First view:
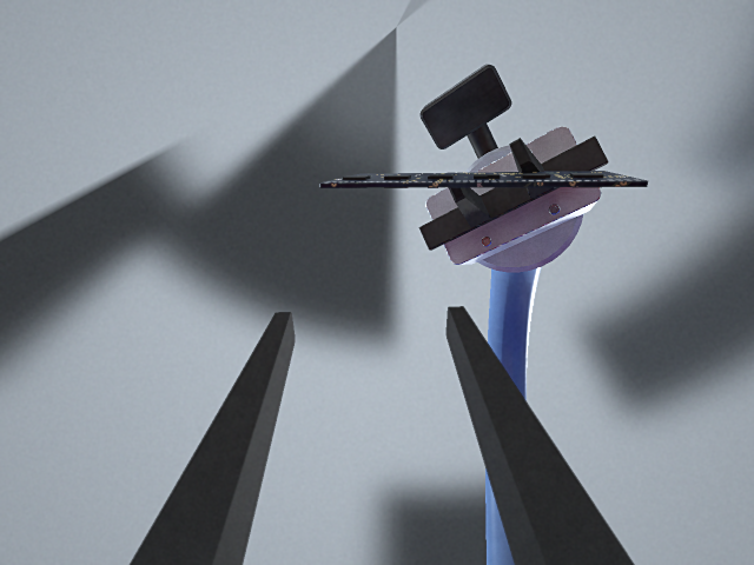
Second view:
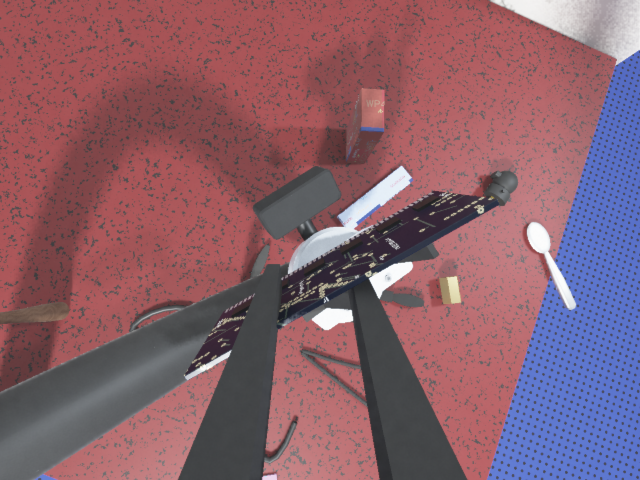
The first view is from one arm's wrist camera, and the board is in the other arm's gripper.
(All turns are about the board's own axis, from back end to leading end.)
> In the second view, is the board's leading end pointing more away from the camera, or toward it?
away
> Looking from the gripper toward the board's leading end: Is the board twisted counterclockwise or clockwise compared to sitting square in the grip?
counterclockwise
